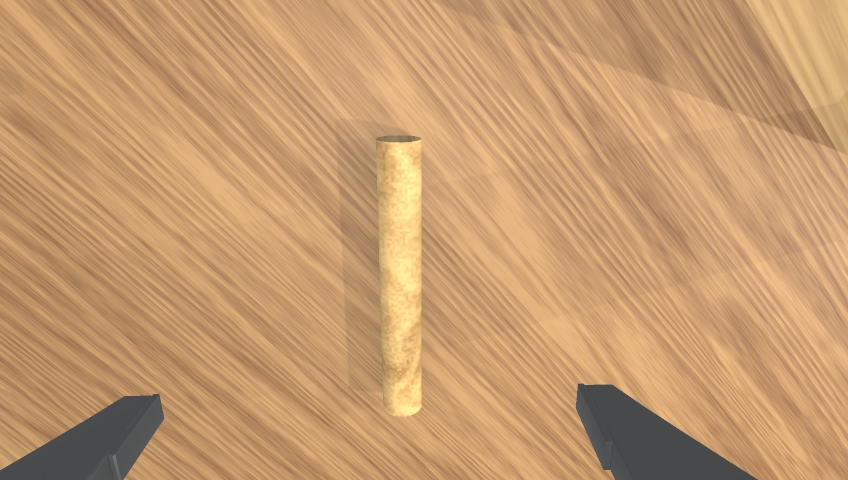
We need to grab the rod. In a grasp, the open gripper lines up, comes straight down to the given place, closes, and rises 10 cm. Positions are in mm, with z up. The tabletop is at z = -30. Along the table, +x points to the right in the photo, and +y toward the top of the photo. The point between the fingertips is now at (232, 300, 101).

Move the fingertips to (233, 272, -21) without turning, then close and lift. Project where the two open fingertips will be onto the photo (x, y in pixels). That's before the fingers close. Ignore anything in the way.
(300, 286) and (493, 281)

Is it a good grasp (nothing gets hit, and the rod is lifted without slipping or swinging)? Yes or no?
Yes
